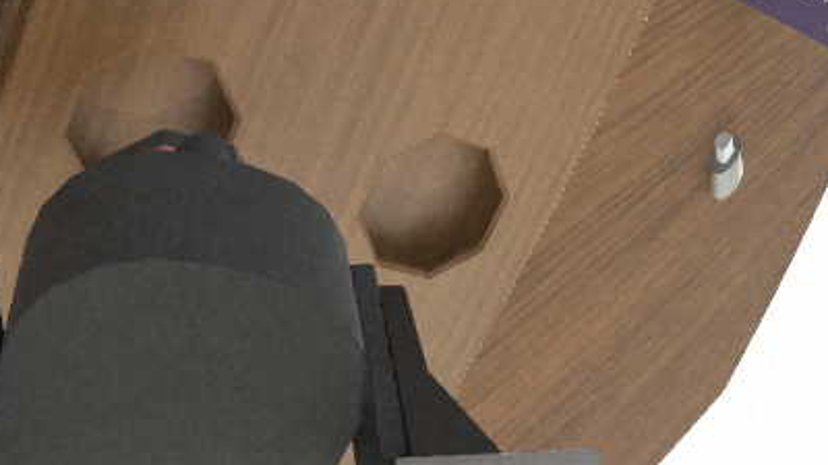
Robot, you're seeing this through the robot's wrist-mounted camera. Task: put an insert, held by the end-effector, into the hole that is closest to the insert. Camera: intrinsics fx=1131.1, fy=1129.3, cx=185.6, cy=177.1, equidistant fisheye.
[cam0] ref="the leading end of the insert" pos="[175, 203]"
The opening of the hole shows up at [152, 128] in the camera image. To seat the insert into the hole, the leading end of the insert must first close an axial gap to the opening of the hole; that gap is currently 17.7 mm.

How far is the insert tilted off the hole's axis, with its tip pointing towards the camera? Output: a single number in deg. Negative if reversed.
3
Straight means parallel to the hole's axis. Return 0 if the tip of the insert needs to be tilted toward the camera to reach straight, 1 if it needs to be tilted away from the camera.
1
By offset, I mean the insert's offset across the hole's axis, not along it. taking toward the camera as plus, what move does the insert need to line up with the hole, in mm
+1.8 mm
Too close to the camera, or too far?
Too far.
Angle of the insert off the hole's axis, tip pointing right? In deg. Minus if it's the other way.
13
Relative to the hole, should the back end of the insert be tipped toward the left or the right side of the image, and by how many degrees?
Toward the right side, 13 degrees
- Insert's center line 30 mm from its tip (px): [171, 383]
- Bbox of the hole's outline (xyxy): [69, 49, 233, 202]
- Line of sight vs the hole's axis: 25 deg
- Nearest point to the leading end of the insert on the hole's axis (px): [176, 188]
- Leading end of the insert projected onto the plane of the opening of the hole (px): [151, 142]
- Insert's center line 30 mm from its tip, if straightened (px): [232, 349]
